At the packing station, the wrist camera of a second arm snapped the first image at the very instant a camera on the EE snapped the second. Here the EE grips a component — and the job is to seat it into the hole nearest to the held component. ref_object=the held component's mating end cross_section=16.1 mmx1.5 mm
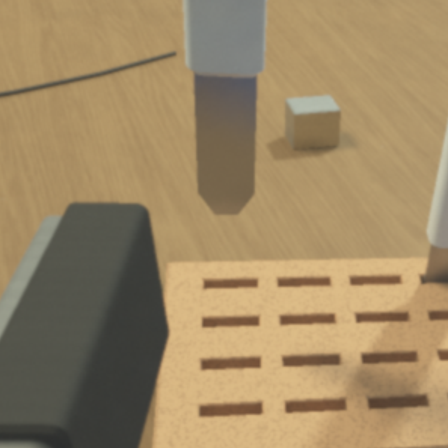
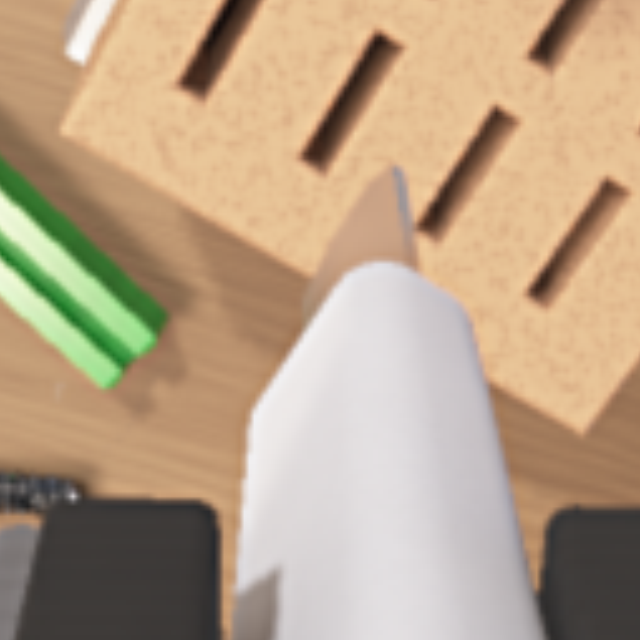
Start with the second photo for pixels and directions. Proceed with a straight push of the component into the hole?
No. Tilt the component's rear end 3° away from the camera, pivoting on its tip. Shift the component 1.8 mm right and 1.4 mm away from the camera. Then guide it straight in.
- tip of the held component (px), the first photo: [226, 214]
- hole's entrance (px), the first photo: [230, 321]
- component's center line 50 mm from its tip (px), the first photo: [225, 57]
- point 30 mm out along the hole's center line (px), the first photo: [228, 255]
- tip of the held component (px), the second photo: [351, 213]
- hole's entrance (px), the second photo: [351, 105]
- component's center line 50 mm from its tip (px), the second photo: [361, 391]
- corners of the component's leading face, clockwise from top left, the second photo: [366, 184], [372, 188], [337, 241], [331, 237]
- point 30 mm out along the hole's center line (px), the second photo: [363, 178]
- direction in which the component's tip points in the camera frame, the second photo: [-0.02, -0.49, 0.87]
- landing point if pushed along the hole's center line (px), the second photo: [335, 96]
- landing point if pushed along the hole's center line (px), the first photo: [230, 316]
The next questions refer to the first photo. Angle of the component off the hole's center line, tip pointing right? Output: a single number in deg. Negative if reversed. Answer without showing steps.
-2
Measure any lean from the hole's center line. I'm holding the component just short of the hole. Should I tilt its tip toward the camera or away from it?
Away from the camera.
